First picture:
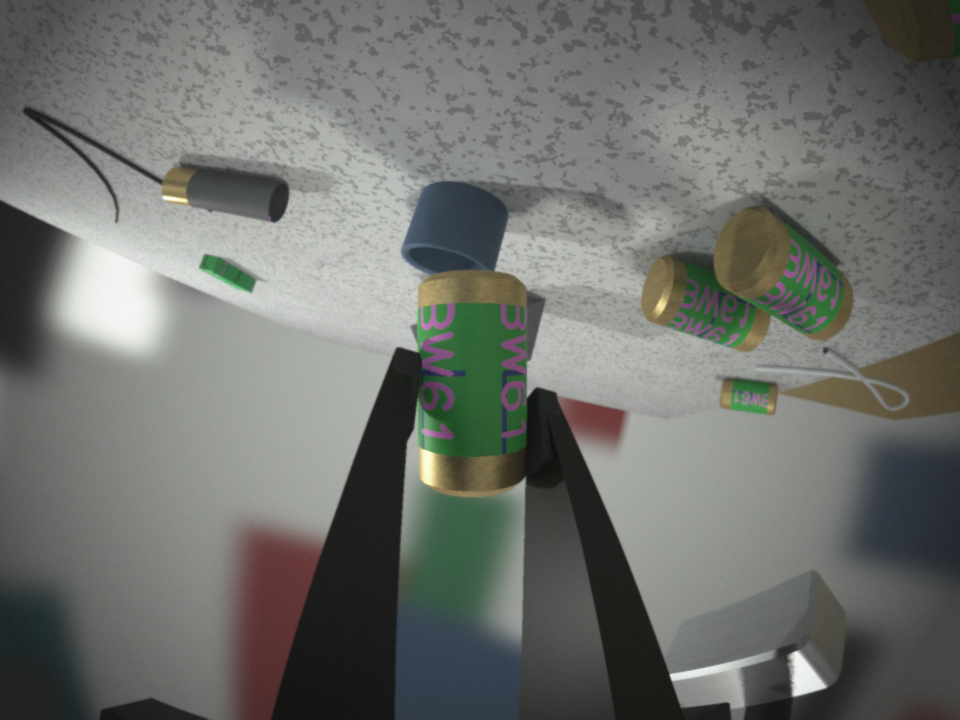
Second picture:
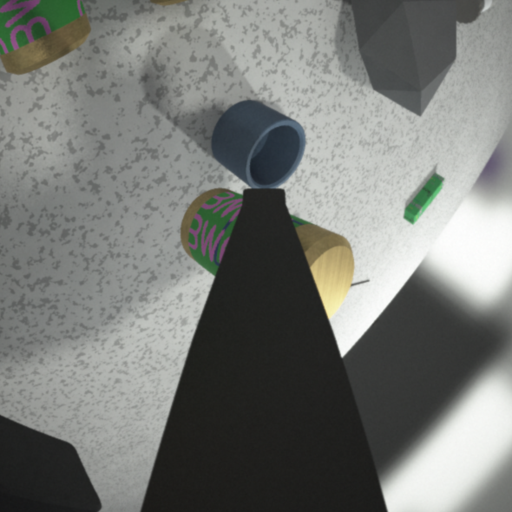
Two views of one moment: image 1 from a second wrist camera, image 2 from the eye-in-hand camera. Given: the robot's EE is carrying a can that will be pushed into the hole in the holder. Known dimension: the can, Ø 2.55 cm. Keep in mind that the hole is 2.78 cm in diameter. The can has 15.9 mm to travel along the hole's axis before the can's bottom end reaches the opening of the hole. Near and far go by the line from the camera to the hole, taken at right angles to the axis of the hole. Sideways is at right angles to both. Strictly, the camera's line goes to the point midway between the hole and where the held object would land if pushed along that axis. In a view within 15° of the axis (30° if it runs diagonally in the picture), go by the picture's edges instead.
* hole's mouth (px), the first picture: (446, 266)
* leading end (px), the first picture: (472, 279)
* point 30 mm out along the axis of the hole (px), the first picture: (422, 348)
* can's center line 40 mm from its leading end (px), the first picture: (472, 448)
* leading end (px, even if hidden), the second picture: (211, 224)
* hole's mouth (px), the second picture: (277, 157)
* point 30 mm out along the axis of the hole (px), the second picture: (331, 193)
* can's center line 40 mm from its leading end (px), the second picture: (300, 274)
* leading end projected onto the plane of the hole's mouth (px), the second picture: (187, 200)
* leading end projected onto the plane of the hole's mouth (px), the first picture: (488, 221)

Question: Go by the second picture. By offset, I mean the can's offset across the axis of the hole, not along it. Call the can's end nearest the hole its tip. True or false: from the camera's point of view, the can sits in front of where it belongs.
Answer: True

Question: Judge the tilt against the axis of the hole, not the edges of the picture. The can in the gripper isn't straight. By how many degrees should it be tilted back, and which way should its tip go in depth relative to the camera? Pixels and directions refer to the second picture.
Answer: 11°, tip toward the camera

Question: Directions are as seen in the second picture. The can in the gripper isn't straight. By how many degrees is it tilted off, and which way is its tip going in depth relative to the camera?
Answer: 11°, tip away from the camera

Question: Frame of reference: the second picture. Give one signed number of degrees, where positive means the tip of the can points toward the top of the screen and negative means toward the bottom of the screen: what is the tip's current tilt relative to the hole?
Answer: -12

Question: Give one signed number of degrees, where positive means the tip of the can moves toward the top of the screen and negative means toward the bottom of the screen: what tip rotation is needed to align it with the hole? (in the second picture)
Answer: 12

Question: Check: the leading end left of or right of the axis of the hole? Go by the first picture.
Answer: right
